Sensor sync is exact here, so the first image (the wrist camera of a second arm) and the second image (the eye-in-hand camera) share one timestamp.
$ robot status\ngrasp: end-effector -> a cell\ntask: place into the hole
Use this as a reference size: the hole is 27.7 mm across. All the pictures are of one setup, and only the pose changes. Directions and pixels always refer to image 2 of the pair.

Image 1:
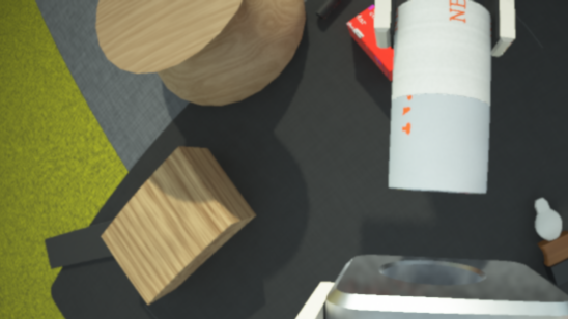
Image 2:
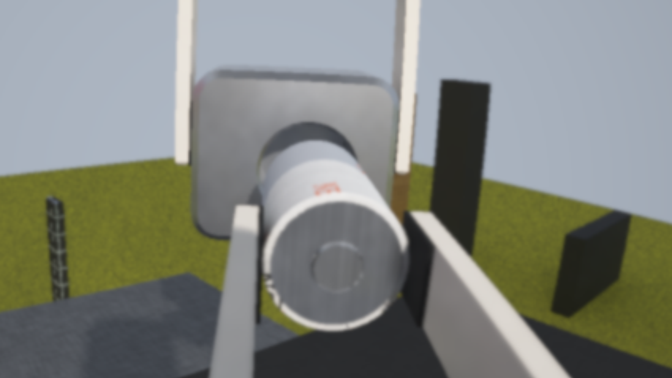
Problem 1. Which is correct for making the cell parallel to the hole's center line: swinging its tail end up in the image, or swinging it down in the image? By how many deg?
0°

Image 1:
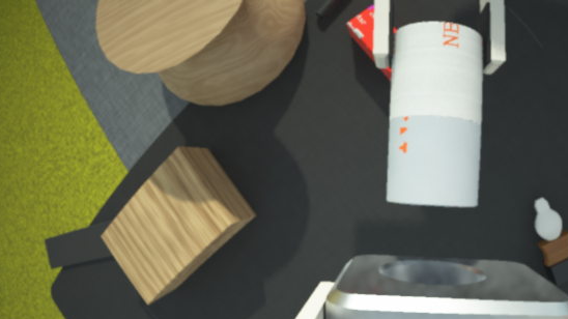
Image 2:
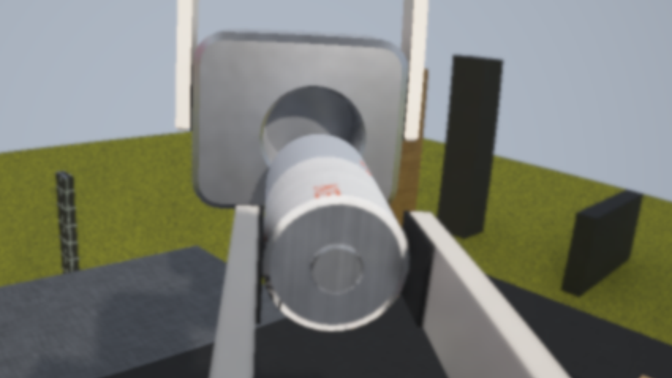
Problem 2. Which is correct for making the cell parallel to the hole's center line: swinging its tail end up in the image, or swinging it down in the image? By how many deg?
0°

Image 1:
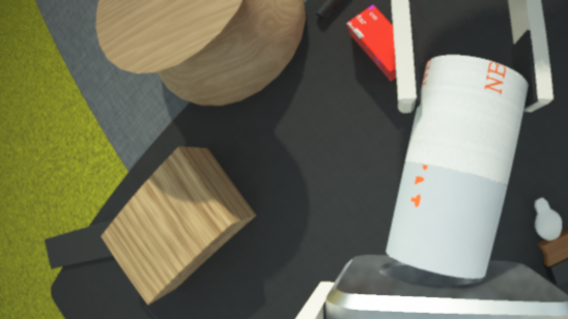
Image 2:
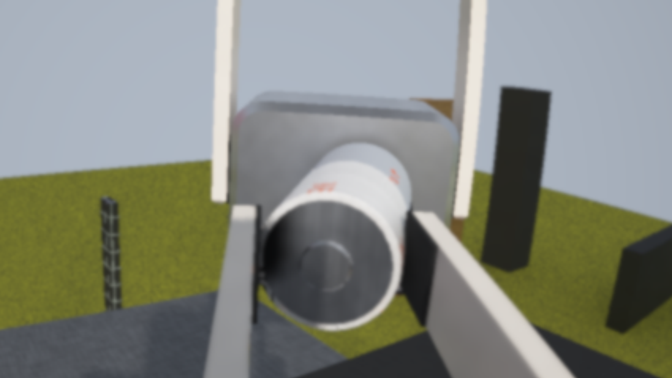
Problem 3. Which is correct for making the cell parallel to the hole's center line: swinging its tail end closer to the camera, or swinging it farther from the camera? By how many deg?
2° farther

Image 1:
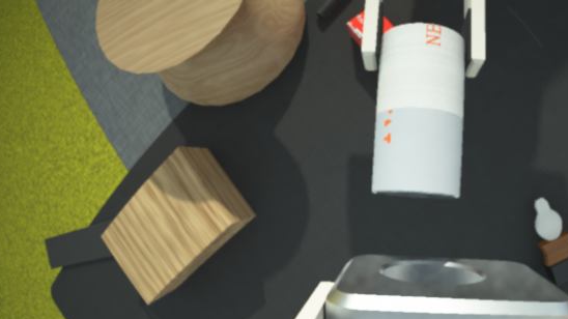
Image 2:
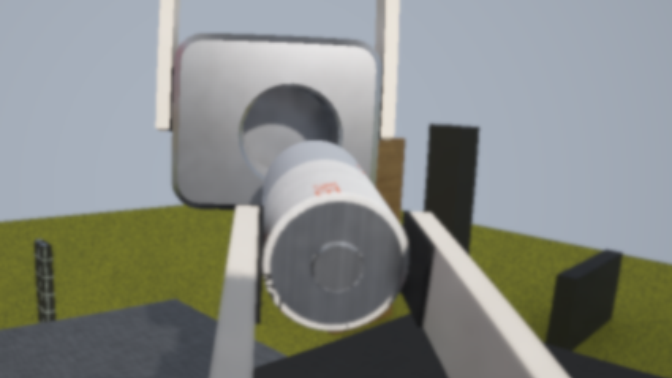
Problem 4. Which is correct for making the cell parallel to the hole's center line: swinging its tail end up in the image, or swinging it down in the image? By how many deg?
5° up

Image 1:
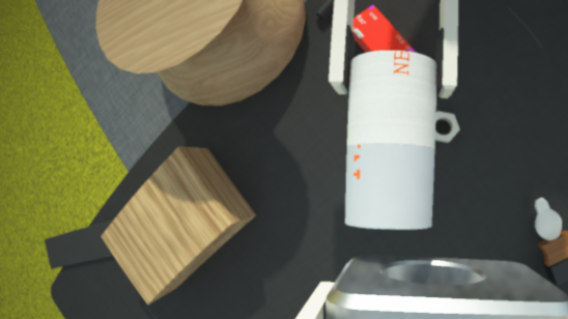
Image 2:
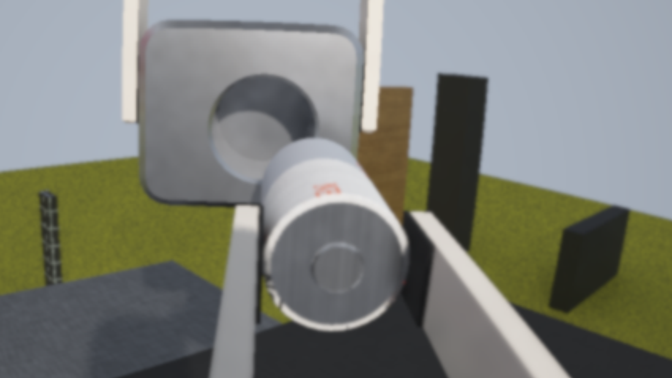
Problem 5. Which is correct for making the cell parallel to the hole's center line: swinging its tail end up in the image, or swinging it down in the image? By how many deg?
1° up
